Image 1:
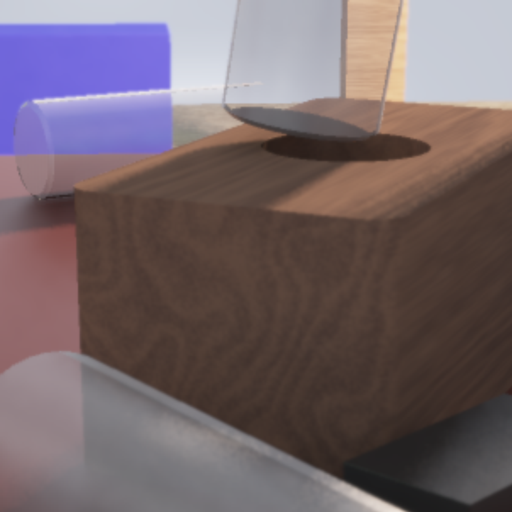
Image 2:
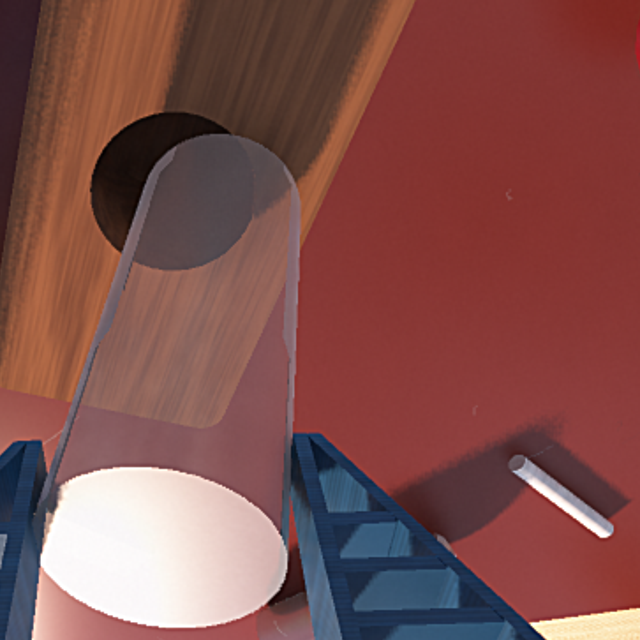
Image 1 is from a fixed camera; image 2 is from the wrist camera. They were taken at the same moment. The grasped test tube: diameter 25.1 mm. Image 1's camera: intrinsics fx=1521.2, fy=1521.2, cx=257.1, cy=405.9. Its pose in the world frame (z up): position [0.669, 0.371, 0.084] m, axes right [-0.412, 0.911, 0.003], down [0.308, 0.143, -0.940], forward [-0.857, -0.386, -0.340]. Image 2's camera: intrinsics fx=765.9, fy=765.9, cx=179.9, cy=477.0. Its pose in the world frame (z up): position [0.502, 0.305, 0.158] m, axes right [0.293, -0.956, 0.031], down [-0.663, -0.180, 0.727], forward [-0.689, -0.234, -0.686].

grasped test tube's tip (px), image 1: x=299, y=123
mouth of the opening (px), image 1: x=345, y=146
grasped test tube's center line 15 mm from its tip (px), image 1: x=316, y=26
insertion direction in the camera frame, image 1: [0.00, 0.94, 0.34]
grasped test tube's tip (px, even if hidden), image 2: x=220, y=211
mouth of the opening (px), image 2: x=173, y=197
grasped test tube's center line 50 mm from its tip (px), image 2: x=181, y=425
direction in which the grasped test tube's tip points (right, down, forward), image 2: [0.13, -0.72, 0.68]
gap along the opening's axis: 3.2 mm
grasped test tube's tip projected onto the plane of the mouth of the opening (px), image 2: x=219, y=201
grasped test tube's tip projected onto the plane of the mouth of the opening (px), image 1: x=299, y=143
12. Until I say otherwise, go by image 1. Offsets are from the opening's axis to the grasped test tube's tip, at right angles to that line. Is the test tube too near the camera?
No
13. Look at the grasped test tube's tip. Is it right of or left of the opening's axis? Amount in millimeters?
left, 7.3 mm
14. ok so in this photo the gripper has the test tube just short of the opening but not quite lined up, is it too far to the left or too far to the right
too far to the left
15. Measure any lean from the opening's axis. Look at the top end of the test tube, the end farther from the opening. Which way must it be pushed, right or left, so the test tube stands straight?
Left
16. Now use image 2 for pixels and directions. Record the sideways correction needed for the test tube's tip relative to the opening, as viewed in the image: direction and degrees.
Left, 9°
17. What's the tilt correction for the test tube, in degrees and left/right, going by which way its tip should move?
9° left
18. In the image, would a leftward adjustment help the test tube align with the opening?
Yes
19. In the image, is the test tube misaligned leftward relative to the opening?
No
